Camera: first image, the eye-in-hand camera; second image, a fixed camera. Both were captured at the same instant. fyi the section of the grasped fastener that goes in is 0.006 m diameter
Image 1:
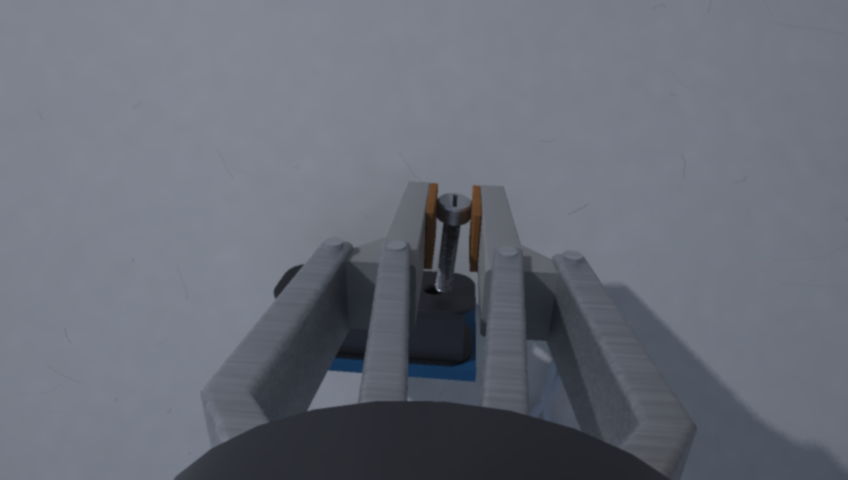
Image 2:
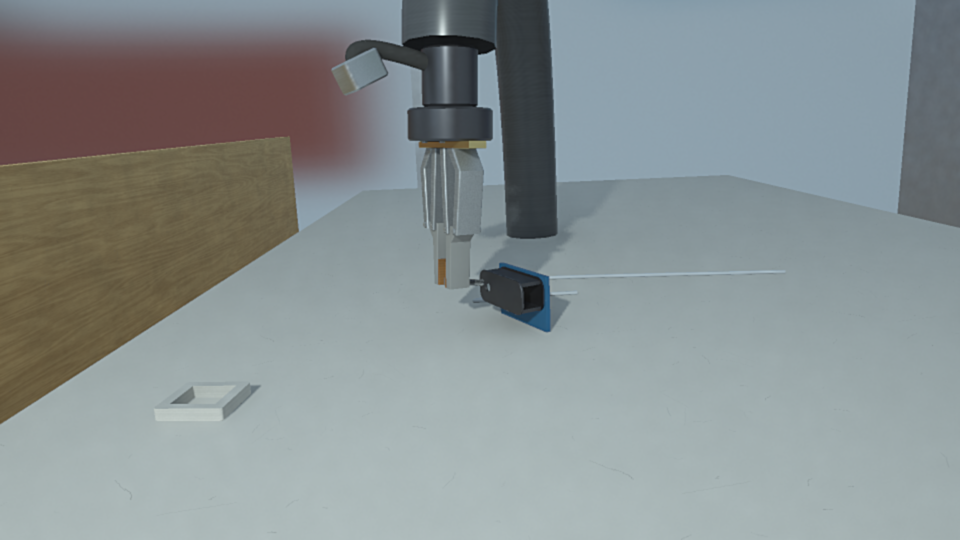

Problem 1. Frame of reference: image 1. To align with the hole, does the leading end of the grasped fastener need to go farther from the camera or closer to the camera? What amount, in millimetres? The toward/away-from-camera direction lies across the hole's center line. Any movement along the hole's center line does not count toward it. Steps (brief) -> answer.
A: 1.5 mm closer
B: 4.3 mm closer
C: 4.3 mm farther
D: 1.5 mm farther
Image 1: tip at (443, 287), hole at (434, 289)
Image 2: tip at (482, 282), hole at (487, 287)
Let g be the gap along the axis, d the offset away from image 1's camera, and s the offset to the right in image 1
s ≈ 3.4 mm
In image 1 it looks 0.8 mm out along the axis: 0.88 g + 0.48 d = 0.8
In image 2 it looks -5.0 mm across the axis (down is positive): 0.97 d - 0.24 s = -5.0
Solving: g = 3.3 mm, d = -4.3 mm
Answer: C
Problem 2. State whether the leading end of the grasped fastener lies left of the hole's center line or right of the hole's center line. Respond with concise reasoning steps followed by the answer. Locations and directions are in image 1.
Tip at (443, 287), hole at (434, 289)
Gap along the axis ≈ 3.3 mm
Pushed straight in, it lands at (443, 295)
Its miss has a component of 9.4 px right
Scale that way ≈ 2.77 px/mm
Offset = 9.4 / 2.77 = 3.4 mm
Answer: right
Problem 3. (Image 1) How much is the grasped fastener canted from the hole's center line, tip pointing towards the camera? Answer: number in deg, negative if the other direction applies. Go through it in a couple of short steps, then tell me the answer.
If it were straight, the grasped fastener would be seen about 61° from end-on
It's seen about 51° from end-on
Its tail end leans 61 - 51 = 10° closer to the camera, so its tip points farther from the camera
Answer: -10
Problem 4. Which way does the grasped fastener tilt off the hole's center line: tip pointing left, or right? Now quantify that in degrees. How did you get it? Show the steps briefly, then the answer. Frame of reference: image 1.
Tip at (443, 287)
30 mm back along its center line: (453, 215)
If it were straight, that would be at (447, 208)
The difference has a component of 5.6 px right
At about 3.04 px/mm, that's 5.6 / 3.04 = 1.8 mm
Its tail end leans asin(1.8 / 30) = 3° that way, so its tip points left
Answer: 3° left
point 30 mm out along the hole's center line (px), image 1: (437, 212)
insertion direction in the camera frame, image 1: [-0.03, 0.92, 0.40]
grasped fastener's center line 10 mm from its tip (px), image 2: (472, 282)
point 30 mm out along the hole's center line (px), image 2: (458, 292)
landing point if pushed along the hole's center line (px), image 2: (485, 282)
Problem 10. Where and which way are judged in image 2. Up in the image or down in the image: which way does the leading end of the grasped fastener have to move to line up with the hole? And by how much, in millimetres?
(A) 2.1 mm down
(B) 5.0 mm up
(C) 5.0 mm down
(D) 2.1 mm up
C
